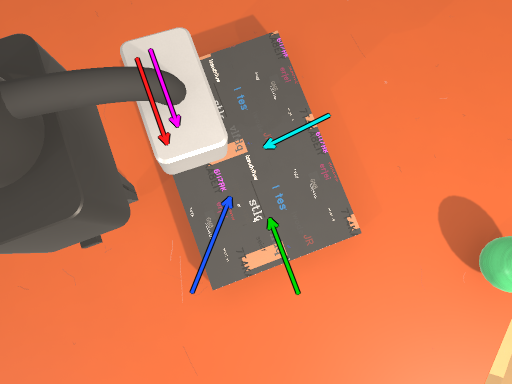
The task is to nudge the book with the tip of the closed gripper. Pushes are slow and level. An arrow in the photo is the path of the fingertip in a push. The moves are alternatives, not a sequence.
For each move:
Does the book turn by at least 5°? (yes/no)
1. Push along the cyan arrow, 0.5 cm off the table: no
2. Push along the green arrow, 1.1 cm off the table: no
